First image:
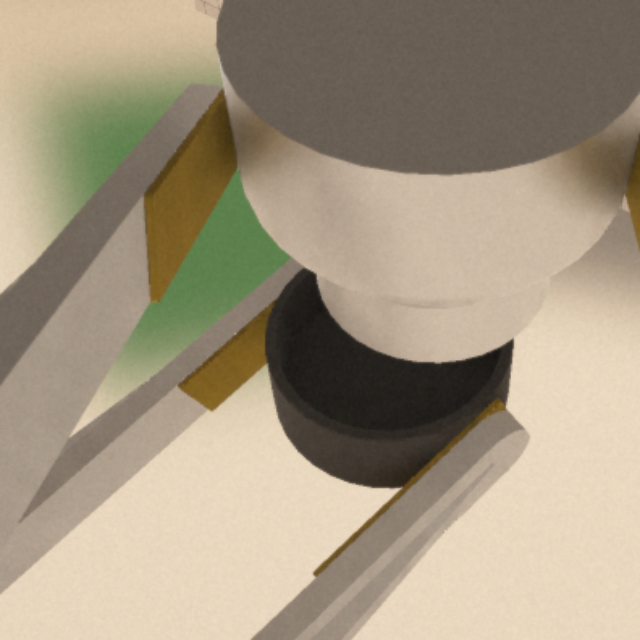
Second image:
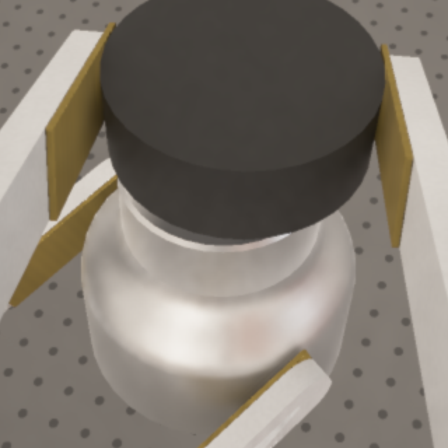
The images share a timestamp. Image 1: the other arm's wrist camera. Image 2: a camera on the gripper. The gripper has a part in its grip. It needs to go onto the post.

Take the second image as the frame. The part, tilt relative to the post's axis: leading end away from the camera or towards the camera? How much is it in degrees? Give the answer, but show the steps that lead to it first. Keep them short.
If it were straight, the part would be seen about 44° from end-on
It's seen about 44° from end-on
Its tail end leans 44 - 44 = 0°
So: 0°
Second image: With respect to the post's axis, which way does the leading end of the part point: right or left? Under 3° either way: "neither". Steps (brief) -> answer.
Leading end at [240, 135]
10 mm back along its center line: [242, 93]
If it were straight, that would be at [243, 93]
The difference has a component of 0.3 px left
At about 6.1 px/mm, that's 0.3 / 6.1 = 0.0 mm
Its tail end leans asin(0.0 / 10) = 0° that way
So: neither
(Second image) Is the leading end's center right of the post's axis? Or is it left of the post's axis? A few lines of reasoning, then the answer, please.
Leading end at [240, 135], post at [222, 164]
Gap along the axis ≈ 16.1 mm
Pushed straight on, it lands at [237, 195]
Its miss has a component of 16.1 px right
Scale that way ≈ 5.32 px/mm
Offset = 16.1 / 5.32 = 3.0 mm
So: right
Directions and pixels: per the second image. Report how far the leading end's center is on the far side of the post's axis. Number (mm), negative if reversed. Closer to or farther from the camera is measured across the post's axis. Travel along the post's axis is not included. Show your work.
The second image: leading end at [240, 135], post at [222, 164]
The first image: leading end at [390, 330], post at [434, 267]
Let g be the gap along the axis, d the offset away from the second image's camera, and s the offset to the right in the second image
s ≈ 3.0 mm
In the second image it looks 5.2 mm out along the axis: 0.67 g + 0.75 d - 0.01 s = 5.2
In the first image it looks 11.6 mm out along the axis: 0.63 g - 0.45 d - 0.63 s = 11.6
Solving: g = 16.1 mm, d = -7.4 mm
So: -7.4
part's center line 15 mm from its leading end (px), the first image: [391, 376]
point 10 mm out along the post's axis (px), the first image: [433, 302]
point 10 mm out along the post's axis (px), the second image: [224, 128]
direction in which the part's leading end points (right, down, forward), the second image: [-0.06, 0.69, 0.73]
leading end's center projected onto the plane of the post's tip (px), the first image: [388, 274]
